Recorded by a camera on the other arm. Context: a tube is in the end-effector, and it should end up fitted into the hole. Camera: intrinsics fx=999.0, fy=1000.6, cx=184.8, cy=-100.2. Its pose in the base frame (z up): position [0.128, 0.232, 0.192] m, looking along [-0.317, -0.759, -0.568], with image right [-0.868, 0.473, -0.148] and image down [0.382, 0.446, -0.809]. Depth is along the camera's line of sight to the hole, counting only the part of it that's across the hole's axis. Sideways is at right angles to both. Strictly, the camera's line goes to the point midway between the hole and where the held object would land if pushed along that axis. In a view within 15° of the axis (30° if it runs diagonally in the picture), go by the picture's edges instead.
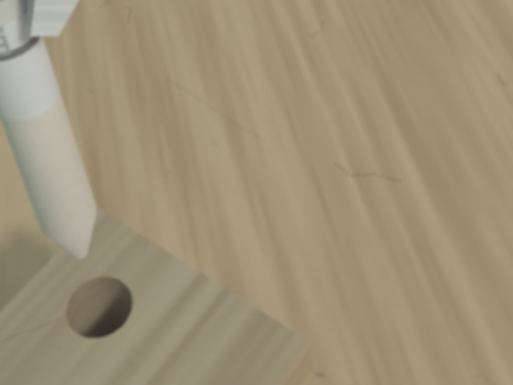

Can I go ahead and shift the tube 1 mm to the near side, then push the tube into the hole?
No. That move goes the wrong way. Tilt the tube's upper end 7° to the near side, pivoting on its bottom. Shift the tube 1 mm to the far side. Then guide it straight in.

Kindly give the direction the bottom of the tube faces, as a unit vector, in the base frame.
[0.02, 0.12, -0.99]

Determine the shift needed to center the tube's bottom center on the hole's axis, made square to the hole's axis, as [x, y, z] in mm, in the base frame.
[-0.2, -0.8, 0.0]

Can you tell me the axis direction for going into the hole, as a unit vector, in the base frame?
[0.00, 0.00, -1.00]

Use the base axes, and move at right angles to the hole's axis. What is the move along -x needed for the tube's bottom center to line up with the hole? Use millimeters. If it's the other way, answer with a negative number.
0
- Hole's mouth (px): (99, 306)
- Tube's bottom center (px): (80, 253)
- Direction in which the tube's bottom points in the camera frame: [0.19, 0.86, 0.47]
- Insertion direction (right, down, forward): [0.15, 0.81, 0.57]
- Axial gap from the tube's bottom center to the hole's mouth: 16 mm
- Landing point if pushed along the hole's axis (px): (100, 311)
